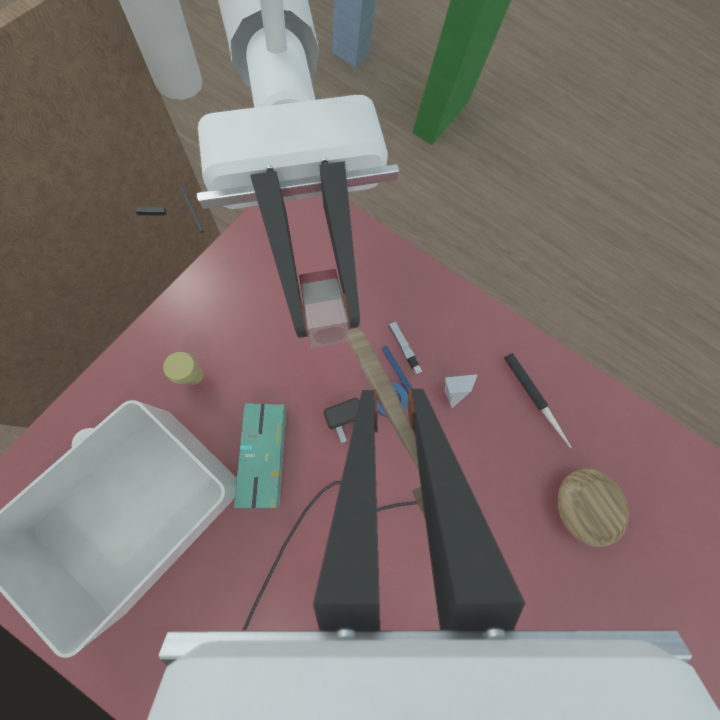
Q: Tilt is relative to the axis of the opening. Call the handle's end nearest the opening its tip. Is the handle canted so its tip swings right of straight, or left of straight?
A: Left
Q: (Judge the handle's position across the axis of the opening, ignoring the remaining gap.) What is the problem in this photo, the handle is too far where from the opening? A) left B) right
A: B
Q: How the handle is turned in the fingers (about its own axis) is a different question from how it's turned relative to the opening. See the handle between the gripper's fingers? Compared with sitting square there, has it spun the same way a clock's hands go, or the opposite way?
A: It has spun the same way as a clock's hands, by 9°.
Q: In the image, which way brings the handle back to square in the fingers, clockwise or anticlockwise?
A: anticlockwise
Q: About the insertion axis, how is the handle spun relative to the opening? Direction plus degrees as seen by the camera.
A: CW 9°
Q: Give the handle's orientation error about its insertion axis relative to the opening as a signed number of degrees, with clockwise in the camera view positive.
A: 9°
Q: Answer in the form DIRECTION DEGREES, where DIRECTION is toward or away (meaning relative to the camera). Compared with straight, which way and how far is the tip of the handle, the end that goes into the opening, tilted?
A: toward 2
